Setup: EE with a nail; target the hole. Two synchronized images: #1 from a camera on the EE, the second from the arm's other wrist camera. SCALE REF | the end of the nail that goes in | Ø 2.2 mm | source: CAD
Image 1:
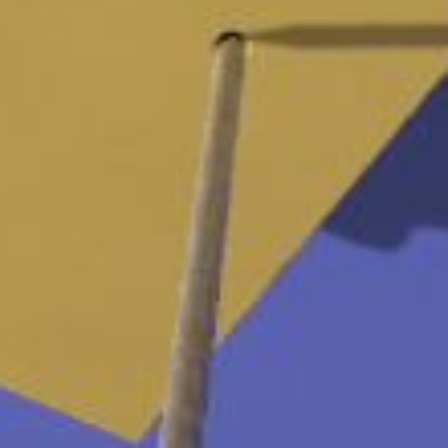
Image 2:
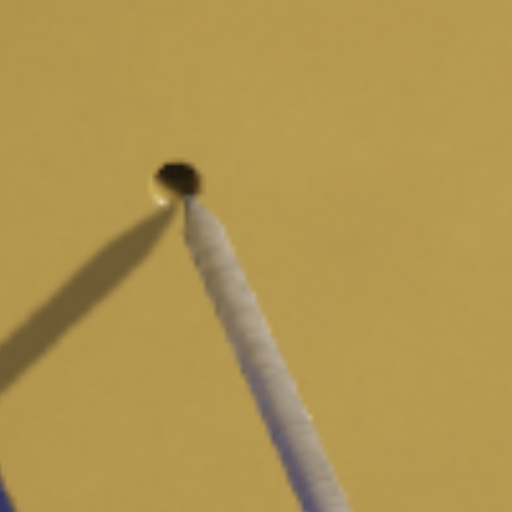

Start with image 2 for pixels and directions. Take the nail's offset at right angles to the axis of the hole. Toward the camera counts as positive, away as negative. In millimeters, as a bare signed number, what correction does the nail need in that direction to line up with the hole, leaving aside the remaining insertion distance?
0.6

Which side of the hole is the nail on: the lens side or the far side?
the far side

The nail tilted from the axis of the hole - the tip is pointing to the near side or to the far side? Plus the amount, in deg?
6.6 degrees to the near side

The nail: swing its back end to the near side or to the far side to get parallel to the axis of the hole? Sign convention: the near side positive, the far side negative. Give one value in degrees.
6.6

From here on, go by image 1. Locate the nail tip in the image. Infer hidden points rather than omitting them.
[233, 38]

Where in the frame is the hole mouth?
[232, 46]

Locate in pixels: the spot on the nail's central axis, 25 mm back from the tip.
[216, 167]

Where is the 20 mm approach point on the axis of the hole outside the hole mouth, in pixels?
[244, 211]

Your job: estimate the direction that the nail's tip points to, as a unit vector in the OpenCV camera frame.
[0.15, -0.30, 0.94]

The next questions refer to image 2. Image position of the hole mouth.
[176, 185]

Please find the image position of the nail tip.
[187, 196]

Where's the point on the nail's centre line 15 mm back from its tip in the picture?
[258, 358]

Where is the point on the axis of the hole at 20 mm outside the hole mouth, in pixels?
[172, 375]

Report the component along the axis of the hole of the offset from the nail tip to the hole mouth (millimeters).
0.2

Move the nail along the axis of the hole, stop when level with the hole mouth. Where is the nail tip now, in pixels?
[187, 195]

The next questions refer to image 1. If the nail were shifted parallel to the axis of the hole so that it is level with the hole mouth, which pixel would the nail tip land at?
[233, 37]

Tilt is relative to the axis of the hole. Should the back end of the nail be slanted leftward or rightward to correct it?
It should be slanted rightward.

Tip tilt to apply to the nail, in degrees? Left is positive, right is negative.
+4.0°
